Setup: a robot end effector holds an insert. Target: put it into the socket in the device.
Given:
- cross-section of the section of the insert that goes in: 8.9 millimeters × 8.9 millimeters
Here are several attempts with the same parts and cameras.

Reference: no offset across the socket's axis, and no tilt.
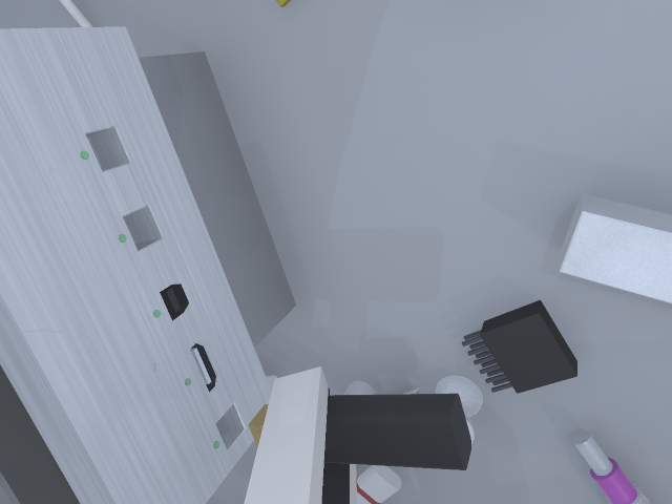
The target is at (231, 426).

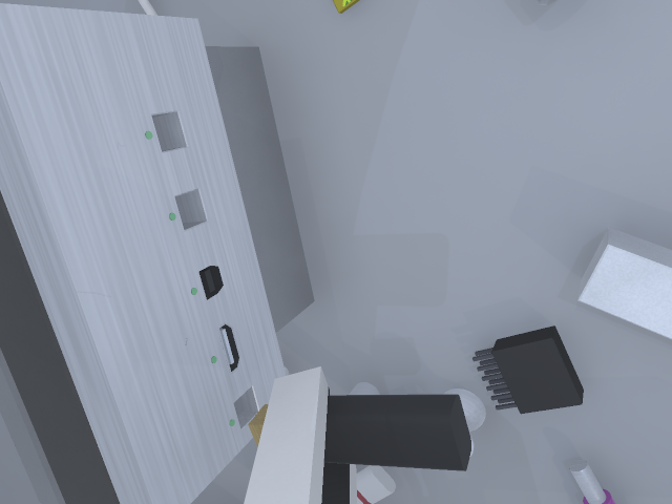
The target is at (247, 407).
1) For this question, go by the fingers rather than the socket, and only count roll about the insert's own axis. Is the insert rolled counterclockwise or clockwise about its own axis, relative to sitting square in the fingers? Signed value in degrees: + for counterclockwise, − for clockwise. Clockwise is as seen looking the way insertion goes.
0
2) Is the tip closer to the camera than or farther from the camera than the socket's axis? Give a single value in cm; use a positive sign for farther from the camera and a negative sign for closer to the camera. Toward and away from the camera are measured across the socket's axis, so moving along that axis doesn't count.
-0.63

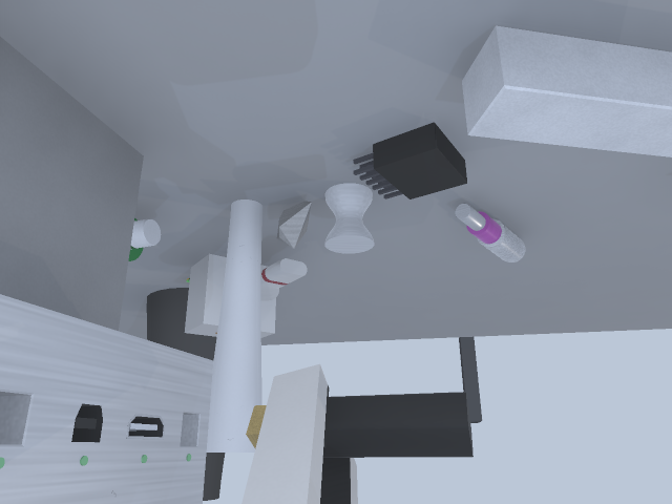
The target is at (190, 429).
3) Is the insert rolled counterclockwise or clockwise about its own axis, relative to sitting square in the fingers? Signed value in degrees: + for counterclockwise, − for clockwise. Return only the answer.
19
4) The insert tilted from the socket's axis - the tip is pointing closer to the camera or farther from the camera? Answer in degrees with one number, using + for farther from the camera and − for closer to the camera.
0
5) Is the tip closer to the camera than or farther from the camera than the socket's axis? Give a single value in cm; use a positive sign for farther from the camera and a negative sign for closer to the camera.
-0.40

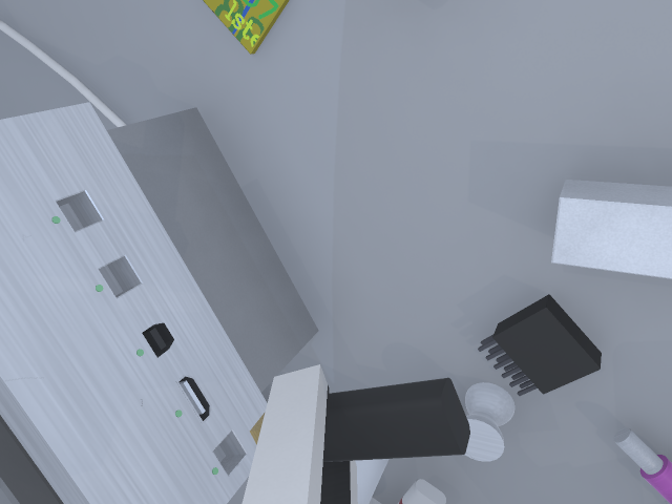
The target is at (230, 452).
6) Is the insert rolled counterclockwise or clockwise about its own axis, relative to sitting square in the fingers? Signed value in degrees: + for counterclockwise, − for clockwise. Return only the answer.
0
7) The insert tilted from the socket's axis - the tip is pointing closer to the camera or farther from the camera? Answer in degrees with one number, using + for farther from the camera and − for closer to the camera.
-7
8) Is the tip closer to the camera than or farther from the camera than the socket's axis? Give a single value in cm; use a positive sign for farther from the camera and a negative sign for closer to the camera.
-0.33

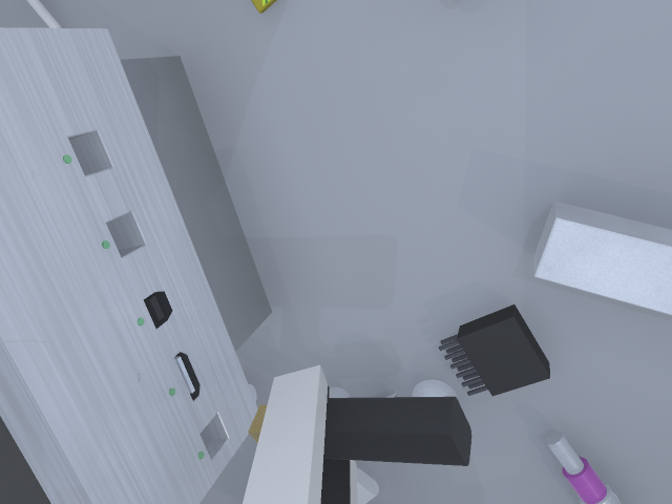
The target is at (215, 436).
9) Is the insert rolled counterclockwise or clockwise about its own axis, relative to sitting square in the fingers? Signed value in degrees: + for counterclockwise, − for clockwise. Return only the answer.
19
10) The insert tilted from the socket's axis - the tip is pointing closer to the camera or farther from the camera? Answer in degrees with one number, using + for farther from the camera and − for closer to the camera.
4
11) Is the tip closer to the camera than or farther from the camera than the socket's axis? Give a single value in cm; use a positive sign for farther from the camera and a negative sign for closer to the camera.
0.27

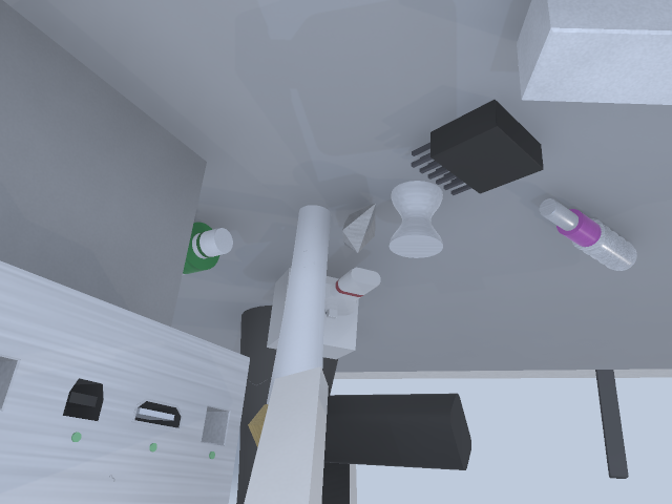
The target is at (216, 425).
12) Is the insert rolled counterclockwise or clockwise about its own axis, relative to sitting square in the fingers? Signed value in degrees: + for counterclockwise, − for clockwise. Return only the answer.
0
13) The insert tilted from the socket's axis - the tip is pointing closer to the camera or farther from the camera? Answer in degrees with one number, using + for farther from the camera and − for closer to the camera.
0
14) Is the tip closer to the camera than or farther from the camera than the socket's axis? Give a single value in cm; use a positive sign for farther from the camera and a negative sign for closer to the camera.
0.81

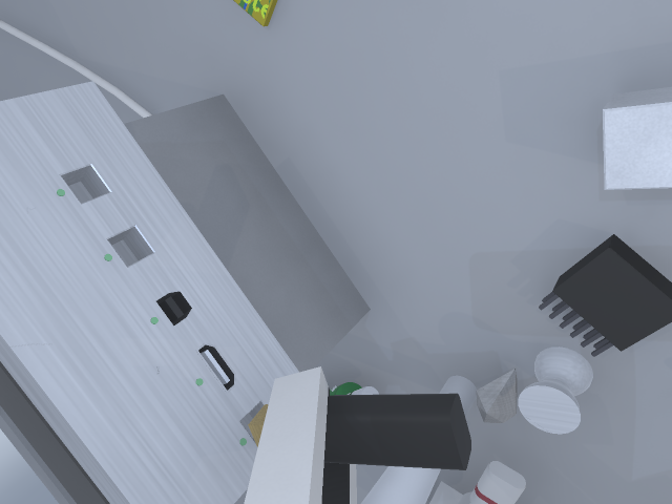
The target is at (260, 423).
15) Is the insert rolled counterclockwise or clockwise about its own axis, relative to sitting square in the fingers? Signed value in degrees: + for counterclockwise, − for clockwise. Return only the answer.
0
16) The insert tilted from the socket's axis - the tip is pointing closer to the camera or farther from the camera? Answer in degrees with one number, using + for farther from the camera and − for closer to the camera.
-20
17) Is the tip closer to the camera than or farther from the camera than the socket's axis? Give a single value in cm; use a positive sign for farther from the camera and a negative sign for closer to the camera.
-0.23
